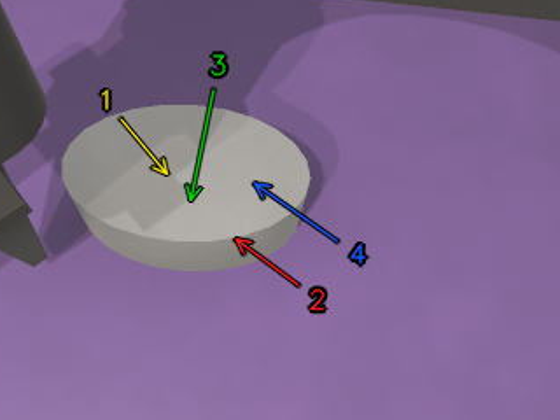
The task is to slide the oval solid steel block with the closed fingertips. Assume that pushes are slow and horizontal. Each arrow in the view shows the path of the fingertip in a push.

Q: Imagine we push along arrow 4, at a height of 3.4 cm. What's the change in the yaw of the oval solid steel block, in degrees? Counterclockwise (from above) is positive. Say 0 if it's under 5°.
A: 8
